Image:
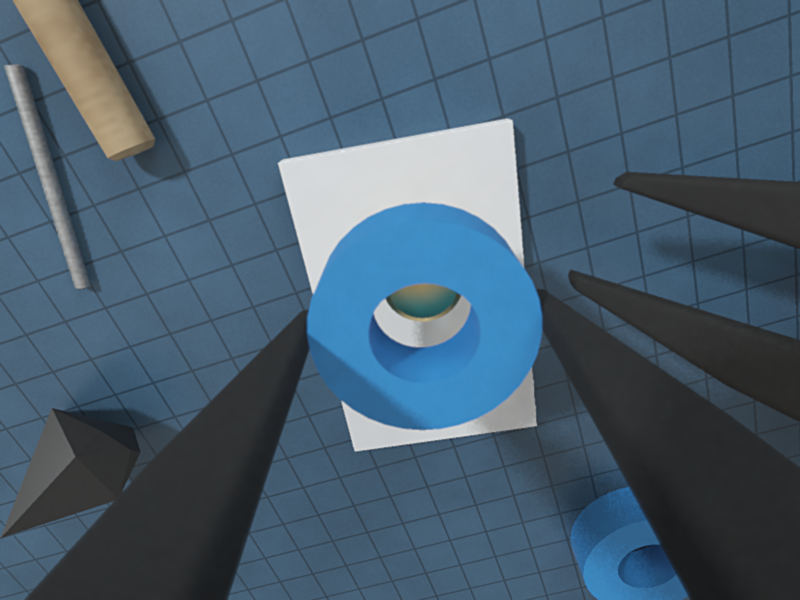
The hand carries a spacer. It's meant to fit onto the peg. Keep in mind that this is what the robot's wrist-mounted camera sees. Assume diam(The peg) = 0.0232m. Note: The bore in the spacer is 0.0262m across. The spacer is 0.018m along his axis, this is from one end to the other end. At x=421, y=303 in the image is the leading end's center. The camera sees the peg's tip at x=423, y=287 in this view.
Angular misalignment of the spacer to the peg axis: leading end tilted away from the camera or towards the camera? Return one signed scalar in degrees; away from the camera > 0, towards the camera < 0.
0.1
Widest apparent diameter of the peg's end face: 68 px
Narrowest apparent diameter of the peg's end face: 63 px
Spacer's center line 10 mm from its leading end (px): x=423, y=320
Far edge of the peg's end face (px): x=426, y=318
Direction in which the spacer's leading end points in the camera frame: [0.00, -0.40, 0.92]
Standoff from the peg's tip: 8.6 mm
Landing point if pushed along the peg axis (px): x=420, y=291
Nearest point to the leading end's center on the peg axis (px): x=424, y=300
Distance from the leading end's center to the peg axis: 1.3 mm
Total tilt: 0.2°
